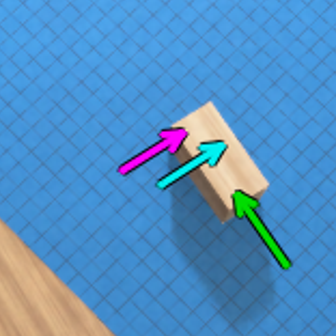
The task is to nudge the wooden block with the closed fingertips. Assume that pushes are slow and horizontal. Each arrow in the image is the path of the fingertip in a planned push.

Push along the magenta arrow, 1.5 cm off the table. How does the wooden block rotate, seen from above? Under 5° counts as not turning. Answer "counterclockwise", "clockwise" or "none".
clockwise
